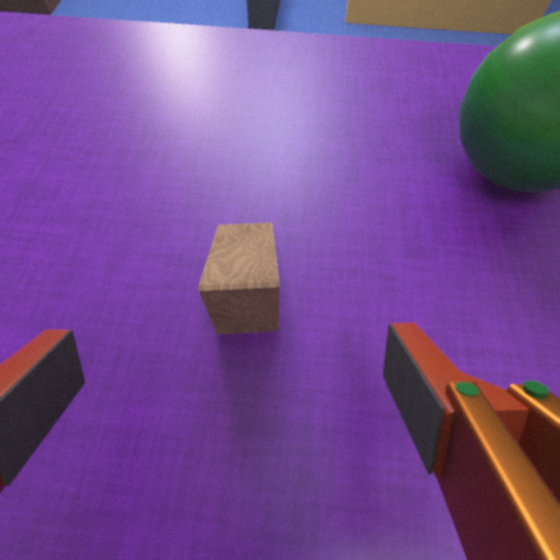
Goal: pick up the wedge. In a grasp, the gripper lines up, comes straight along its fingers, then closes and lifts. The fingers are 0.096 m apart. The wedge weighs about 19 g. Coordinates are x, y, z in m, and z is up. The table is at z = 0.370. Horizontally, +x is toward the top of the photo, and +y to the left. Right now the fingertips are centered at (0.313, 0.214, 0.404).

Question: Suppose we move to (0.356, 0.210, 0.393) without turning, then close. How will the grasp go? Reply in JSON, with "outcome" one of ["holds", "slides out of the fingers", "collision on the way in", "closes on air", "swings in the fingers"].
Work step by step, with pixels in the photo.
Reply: Open fingertips: (131, 256) and (374, 252)
Their height above the table: 0.023 m
Way in: clear.
The fingers overlap it by 0.030 m from their tips.
Width at the pads: 0.026 m
Once gripped, the pads press on it head-on.
Weight: about 19 g
Center of mass: (244, 276)
The pads can hold that.
Answer: {"outcome": "holds"}
